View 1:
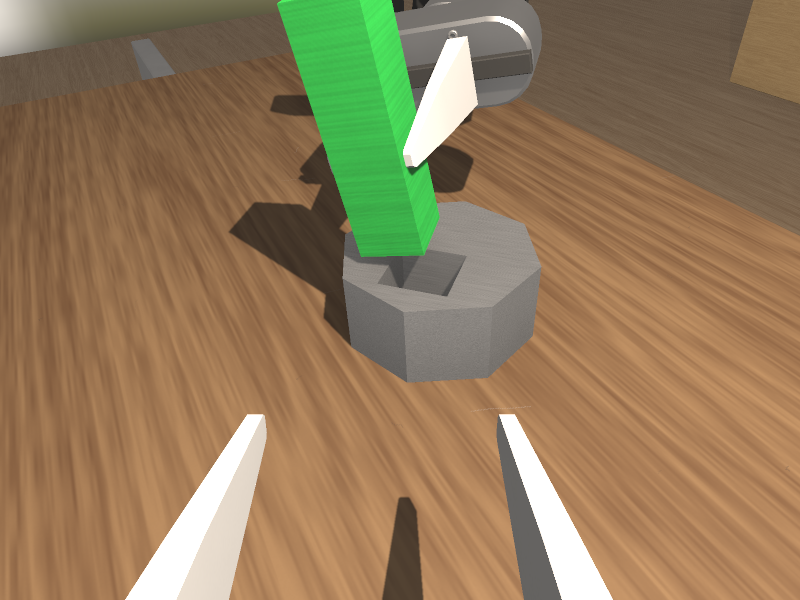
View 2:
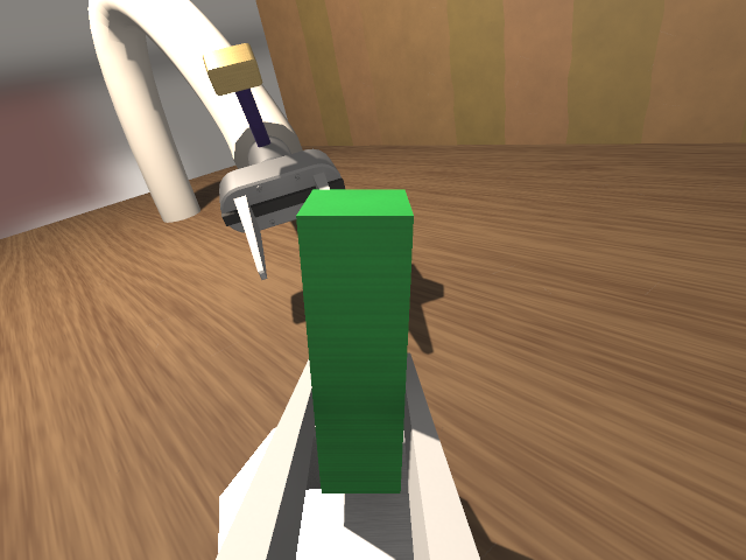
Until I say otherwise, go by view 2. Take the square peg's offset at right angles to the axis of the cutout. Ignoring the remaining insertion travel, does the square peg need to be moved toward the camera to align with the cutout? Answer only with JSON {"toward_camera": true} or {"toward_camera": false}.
{"toward_camera": false}
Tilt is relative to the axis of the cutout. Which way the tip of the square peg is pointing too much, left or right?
It points too much to the left.
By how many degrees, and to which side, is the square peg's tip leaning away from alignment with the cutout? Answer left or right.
10.7 degrees, left
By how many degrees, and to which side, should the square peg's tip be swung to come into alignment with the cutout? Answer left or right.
10.7 degrees, right
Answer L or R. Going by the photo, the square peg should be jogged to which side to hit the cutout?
L
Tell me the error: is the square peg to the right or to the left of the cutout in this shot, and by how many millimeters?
To the right, 9.3 millimeters
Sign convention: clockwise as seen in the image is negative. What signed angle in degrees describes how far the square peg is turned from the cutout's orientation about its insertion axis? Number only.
3.7
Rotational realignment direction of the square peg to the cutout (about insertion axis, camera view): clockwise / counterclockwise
clockwise
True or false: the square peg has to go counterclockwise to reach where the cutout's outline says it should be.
False.
